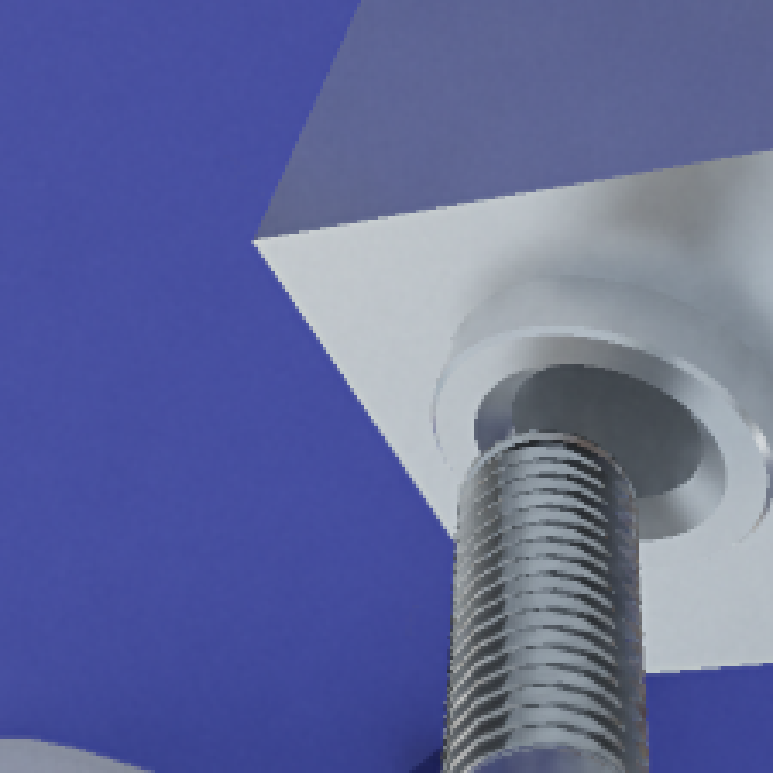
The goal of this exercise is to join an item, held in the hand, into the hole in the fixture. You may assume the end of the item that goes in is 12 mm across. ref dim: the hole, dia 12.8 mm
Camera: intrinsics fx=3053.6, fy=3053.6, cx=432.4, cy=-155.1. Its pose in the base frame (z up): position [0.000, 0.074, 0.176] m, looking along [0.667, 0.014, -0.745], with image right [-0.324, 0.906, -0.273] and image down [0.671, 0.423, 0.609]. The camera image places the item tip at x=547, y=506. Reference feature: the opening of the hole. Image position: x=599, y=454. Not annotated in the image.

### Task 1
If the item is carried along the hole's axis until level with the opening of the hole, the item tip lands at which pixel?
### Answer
x=556, y=477

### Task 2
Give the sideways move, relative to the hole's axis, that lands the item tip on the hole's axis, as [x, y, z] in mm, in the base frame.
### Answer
[-4.0, 1.5, 0.0]

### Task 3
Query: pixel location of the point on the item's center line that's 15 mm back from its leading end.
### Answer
x=546, y=634

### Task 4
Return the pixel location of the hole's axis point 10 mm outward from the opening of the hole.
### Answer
x=562, y=576

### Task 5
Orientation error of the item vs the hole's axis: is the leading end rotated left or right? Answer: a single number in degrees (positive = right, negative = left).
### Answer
-9

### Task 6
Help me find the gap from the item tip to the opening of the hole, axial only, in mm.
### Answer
2

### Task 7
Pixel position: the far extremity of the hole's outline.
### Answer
x=580, y=513

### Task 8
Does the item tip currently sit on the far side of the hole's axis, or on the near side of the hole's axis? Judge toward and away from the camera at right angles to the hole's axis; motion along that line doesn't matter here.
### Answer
far side

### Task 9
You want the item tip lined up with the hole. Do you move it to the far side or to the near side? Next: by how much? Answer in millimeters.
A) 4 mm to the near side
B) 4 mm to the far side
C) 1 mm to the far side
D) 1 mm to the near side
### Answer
A

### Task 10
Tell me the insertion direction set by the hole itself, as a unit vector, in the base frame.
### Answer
[0.00, 0.00, -1.00]

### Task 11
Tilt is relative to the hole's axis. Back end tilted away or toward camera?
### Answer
toward

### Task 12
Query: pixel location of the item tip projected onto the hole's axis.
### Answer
x=590, y=483
